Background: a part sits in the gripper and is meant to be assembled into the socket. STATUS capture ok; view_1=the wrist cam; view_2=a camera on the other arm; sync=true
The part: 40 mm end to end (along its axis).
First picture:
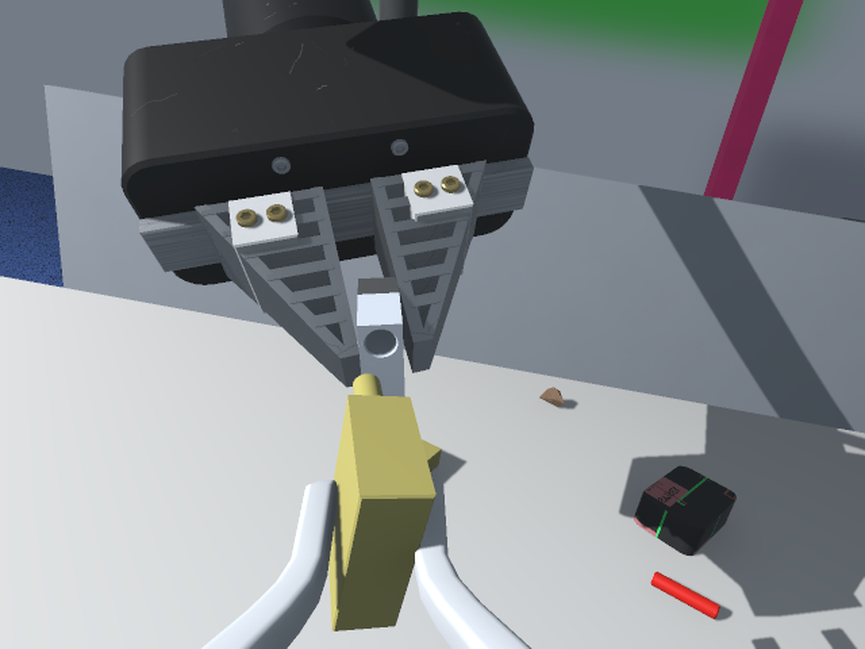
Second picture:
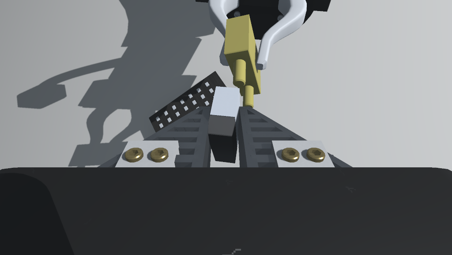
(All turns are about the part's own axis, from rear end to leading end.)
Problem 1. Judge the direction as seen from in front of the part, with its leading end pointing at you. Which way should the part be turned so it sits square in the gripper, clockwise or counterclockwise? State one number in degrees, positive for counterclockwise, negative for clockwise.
-12
